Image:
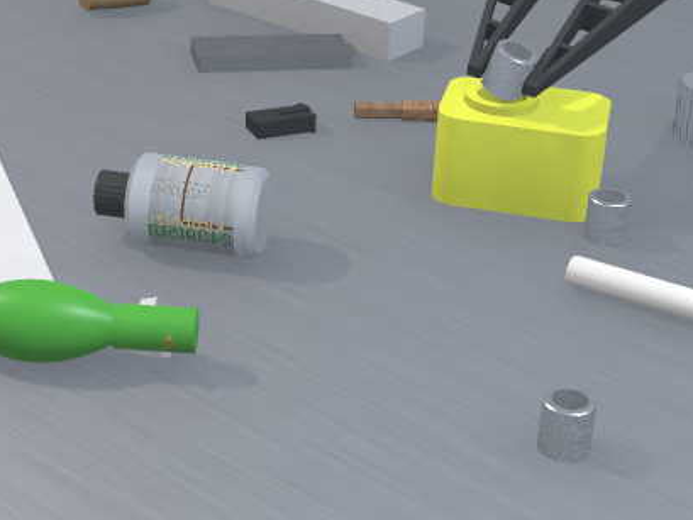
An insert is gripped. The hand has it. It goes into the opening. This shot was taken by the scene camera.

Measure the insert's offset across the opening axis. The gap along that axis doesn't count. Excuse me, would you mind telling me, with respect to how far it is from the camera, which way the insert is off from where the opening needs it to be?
Too near the camera
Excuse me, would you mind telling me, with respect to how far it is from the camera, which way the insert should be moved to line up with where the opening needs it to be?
Farther from the camera
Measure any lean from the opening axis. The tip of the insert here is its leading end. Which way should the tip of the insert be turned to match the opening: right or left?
Right
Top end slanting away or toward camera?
toward
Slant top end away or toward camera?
away
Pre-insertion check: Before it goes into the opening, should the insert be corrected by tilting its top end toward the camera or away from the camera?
Its top end should be tilted 7° away from the camera.
